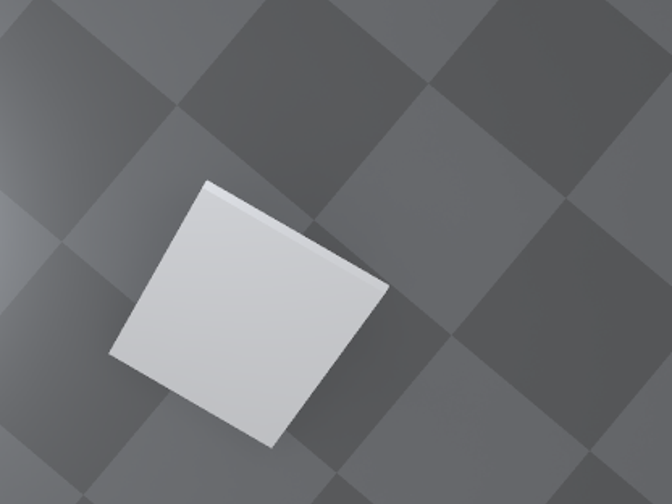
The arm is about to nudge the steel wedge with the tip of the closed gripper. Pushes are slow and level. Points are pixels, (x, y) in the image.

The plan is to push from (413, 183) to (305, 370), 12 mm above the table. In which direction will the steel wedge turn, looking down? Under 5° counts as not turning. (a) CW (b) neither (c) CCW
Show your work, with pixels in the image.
In the image, it goes mostly down.
The center of mass is at (251, 299).
The push's line passes right of the center of mass.
Pushing down, right of the center of mass, turns it clockwise.
Answer: a
